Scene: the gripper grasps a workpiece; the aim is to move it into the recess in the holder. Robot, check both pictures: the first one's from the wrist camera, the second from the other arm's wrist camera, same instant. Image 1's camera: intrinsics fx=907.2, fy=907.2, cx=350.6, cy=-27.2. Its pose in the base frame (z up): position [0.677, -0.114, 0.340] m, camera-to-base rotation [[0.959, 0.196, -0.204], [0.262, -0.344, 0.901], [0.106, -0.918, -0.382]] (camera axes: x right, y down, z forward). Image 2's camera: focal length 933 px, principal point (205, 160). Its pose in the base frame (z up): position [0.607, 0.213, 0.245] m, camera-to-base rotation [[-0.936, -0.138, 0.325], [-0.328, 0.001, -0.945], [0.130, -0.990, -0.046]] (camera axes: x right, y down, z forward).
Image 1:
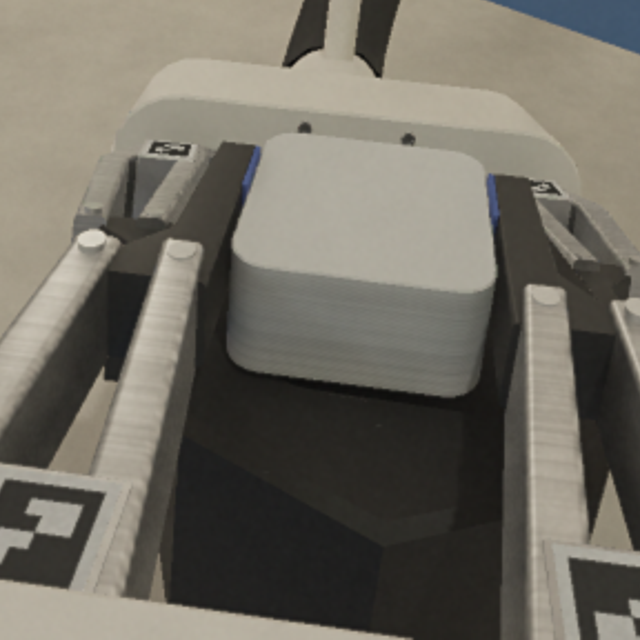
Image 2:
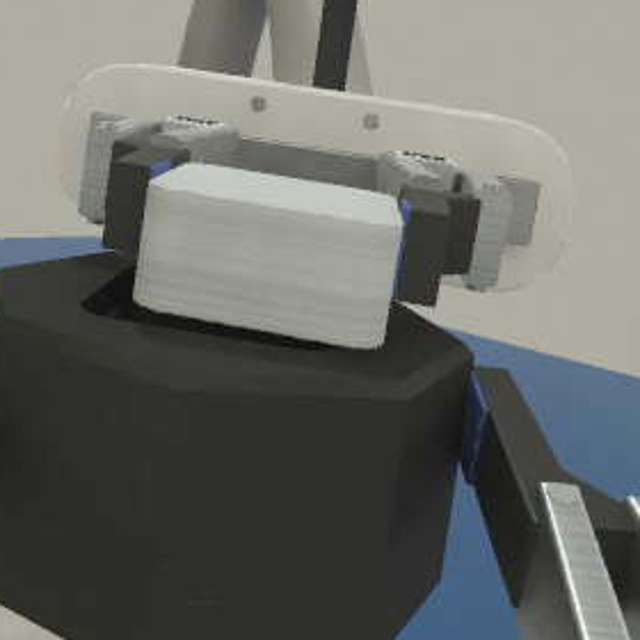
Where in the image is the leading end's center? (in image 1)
(358, 298)

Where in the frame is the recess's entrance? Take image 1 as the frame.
(400, 308)

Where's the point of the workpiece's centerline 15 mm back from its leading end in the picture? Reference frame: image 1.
(365, 235)

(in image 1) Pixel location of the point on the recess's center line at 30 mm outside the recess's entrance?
(420, 183)

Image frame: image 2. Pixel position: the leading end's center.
(264, 299)

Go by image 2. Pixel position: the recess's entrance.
(220, 303)

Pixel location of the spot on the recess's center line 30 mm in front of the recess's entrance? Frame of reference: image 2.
(239, 157)

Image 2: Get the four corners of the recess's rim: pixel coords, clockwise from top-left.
(68, 311), (132, 263), (342, 296), (338, 356)

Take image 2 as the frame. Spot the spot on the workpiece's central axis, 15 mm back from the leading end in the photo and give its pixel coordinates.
(275, 227)

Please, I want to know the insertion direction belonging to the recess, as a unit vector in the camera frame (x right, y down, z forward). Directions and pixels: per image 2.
[-0.12, 0.99, 0.09]

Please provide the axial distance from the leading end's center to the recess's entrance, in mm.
2 mm

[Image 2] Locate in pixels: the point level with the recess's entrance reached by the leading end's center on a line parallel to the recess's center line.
(263, 308)

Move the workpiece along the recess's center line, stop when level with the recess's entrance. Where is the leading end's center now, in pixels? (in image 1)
(357, 305)

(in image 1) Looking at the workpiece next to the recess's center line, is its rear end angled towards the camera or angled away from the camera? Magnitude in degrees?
Away, 0.9°

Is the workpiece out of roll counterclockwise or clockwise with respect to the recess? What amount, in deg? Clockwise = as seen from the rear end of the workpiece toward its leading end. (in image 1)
0.0°

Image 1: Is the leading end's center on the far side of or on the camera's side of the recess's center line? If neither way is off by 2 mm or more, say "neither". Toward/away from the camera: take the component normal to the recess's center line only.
neither

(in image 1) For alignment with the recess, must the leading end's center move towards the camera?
No

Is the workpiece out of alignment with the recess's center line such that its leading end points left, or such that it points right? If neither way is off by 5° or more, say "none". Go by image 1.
none

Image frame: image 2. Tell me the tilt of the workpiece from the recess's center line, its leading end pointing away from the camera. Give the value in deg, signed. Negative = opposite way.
1.1
